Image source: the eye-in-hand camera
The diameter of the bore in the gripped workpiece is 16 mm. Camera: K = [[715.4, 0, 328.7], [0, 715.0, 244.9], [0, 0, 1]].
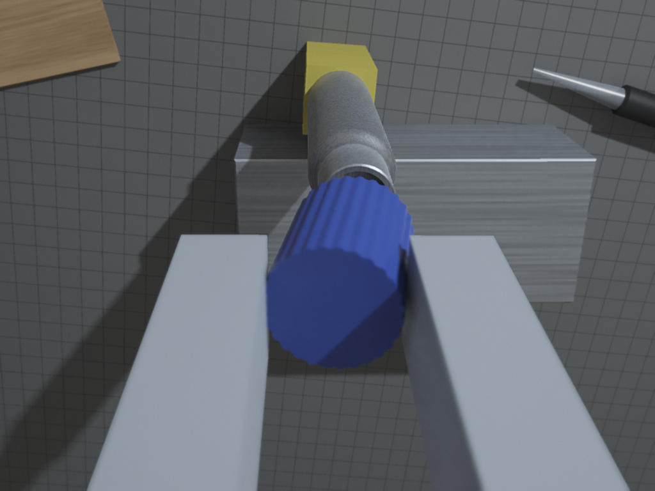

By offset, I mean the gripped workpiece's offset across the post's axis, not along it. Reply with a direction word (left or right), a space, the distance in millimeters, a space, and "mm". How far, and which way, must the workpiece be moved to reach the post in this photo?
right 2 mm

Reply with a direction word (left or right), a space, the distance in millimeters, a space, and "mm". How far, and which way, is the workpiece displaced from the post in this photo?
left 2 mm

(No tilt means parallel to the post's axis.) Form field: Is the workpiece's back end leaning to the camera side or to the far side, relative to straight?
The back end leans 3° to the far side.

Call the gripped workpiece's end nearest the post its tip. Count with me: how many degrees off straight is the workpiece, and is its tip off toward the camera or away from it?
3 degrees, toward the camera.

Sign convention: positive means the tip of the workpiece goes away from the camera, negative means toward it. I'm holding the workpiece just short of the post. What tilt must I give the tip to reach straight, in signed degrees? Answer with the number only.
3

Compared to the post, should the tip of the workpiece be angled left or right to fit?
Left.
